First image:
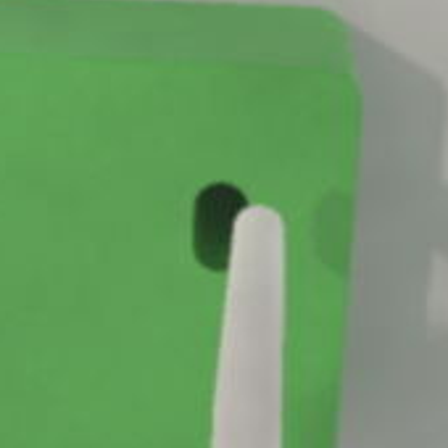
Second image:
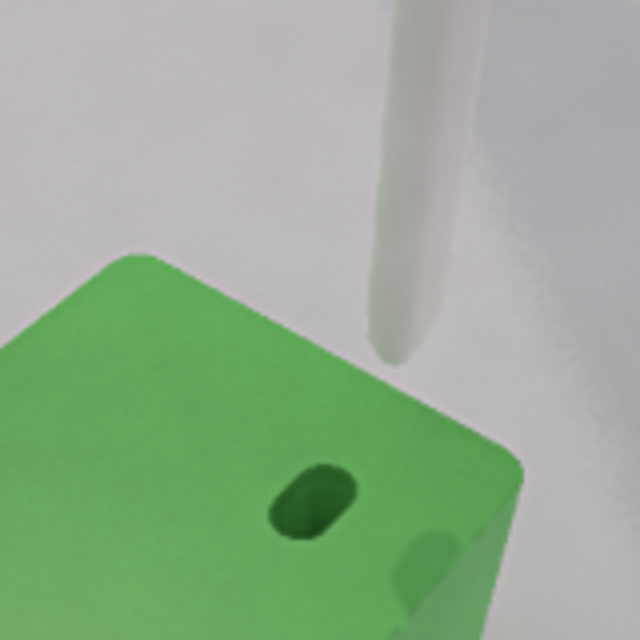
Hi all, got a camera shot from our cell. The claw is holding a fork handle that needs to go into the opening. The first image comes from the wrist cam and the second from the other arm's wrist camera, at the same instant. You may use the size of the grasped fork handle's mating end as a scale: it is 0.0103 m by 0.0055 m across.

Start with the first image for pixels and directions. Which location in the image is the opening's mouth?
(220, 227)
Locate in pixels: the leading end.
(260, 238)
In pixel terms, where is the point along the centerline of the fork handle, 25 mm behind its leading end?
(254, 319)
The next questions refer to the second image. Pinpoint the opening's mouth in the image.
(313, 501)
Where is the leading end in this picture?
(401, 345)
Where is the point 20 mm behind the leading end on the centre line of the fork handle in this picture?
(421, 177)
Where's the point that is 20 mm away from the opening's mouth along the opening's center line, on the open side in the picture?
(322, 374)
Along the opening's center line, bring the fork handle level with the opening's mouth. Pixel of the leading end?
(381, 489)
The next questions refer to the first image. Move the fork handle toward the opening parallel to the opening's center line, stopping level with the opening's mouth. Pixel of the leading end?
(261, 183)
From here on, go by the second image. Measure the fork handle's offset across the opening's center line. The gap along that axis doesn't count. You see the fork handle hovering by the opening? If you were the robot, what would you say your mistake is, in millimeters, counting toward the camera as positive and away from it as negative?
-2.7 mm
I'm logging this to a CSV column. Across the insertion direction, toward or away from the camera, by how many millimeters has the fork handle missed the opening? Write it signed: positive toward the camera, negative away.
-2.7
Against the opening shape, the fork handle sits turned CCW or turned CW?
CCW
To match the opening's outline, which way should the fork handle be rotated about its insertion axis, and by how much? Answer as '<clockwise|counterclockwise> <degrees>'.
clockwise 4
